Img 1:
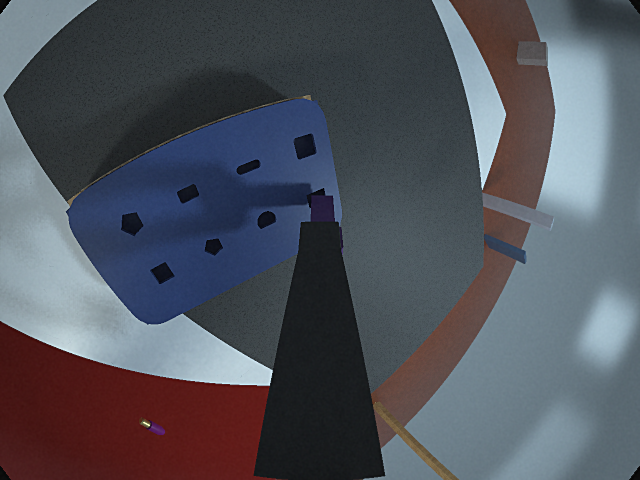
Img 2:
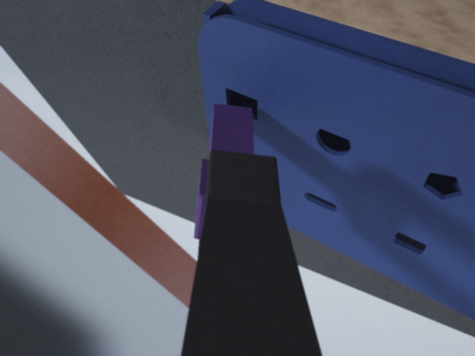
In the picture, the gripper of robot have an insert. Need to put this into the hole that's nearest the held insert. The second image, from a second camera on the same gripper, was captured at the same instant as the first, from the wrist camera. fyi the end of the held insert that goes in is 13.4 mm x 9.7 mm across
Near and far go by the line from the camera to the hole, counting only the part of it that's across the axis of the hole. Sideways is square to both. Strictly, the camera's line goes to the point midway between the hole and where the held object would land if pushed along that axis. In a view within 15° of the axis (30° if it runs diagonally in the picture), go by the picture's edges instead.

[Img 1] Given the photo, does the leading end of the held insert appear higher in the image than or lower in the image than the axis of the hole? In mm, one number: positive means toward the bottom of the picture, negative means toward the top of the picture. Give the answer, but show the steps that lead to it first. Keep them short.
Tip at [322, 201], hole at [316, 198]
Gap along the axis ≈ 7.1 mm
Pushed straight in, it lands at [316, 198]
Its miss has a component of 0.1 px toward the bottom of the picture
Scale that way ≈ 1.51 px/mm
Offset = 0.1 / 1.51 = 0.1 mm
Final answer: +0.1
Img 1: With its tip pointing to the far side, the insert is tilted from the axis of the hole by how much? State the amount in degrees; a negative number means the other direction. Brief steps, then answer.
Tip at [322, 201]
10 mm back along its center line: [322, 210]
If it were straight, that would be at [330, 206]
The difference has a component of 3.3 px to the near side
At about 1.29 px/mm, that's 3.3 / 1.29 = 2.6 mm
Its back end leans asin(2.6 / 10) = 15° that way, so its tip points to the far side
Final answer: +15
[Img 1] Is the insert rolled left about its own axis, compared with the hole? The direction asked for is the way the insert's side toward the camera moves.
No
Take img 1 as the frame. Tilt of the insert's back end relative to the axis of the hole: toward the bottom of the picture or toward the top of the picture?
Down
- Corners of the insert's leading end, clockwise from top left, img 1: [312, 195], [332, 195], [331, 206], [312, 206]
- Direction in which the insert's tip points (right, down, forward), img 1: [0.00, -0.70, 0.71]
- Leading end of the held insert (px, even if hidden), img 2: [231, 116]
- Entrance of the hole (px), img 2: [241, 104]
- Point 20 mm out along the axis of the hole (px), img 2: [210, 138]
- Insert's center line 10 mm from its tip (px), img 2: [231, 133]
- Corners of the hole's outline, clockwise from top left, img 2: [225, 87], [257, 100], [257, 120], [226, 107]
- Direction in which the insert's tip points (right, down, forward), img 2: [0.00, -0.70, 0.71]
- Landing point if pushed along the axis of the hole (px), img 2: [241, 104]
